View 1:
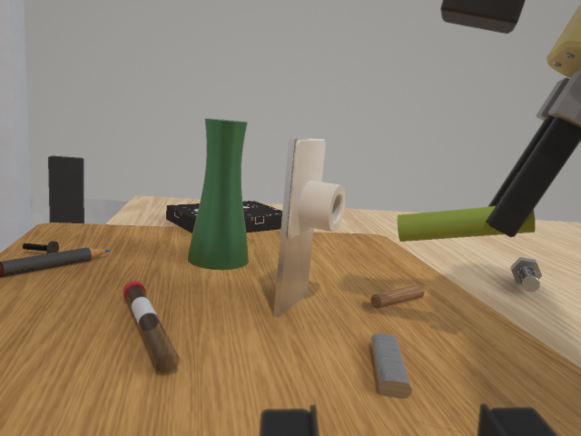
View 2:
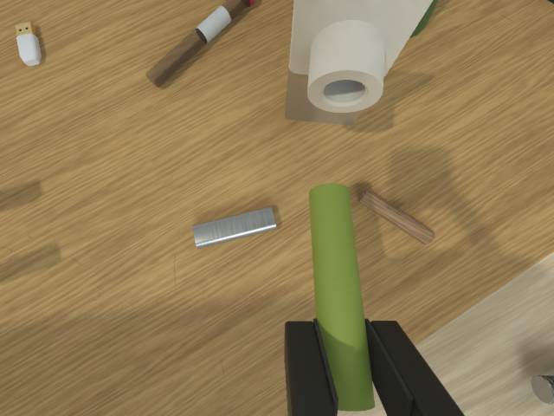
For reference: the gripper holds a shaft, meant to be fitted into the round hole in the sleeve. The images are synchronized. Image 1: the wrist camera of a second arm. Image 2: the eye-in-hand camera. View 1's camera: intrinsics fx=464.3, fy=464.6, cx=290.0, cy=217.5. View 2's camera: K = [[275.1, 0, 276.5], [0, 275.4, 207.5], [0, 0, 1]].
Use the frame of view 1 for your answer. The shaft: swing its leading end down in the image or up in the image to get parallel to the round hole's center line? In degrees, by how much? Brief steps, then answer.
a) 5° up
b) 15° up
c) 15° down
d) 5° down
Leading end at [399, 228]
50 mm back along its center line: [476, 222]
If it were straight, that would be at [475, 241]
The difference has a component of 19.7 px up in the image
At about 1.53 px/mm, that's 19.7 / 1.53 = 12.9 mm
Its back end leans asin(12.9 / 50) = 15° that way, so its leading end points down in the image
Final answer: b
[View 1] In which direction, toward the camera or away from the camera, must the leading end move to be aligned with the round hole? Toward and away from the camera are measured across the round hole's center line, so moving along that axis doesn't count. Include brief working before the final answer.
View 1: leading end at [399, 228], round hole at [337, 208]
View 2: leading end at [328, 192], round hole at [343, 94]
Let g be the gap along the axis, d the offset away from view 1's camera, and s the offset downward in view 1
s ≈ 6.1 mm
In view 1 it looks 44.5 mm out along the axis: 0.95 g + 0.3 d = 44.5
In view 2 it looks -4.2 mm across the axis (right is positive): 0.91 d - 0.41 s = -4.2
Solving: g = 47.4 mm, d = -1.9 mm
Final answer: Away
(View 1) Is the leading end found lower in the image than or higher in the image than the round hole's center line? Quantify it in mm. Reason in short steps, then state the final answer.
Leading end at [399, 228], round hole at [337, 208]
Gap along the axis ≈ 47.3 mm
Pushed straight in, it lands at [335, 216]
Its miss has a component of 8.3 px down in the image
Scale that way ≈ 1.36 px/mm
Offset = 8.3 / 1.36 = 6.1 mm
Final answer: Lower, 6.1 mm
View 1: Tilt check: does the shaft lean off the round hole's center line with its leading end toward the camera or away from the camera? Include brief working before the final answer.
If it were straight, the shaft would be seen about 80° from end-on
It's seen about 83° from end-on
Its back end leans 83 - 80 = 3° away from the camera, so its leading end points toward the camera
Final answer: Toward
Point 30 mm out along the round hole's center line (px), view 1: [377, 215]
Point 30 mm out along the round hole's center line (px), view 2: [340, 153]
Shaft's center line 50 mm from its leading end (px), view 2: [338, 304]
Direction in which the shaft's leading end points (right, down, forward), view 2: [-0.01, -0.92, 0.39]
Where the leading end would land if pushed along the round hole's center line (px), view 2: [334, 100]
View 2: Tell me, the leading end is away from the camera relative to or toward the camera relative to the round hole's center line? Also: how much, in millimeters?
Away, 4.9 mm
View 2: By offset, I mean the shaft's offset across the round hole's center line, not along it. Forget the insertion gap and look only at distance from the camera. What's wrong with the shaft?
Too far from the camera.
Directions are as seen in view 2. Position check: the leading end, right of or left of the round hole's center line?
Left
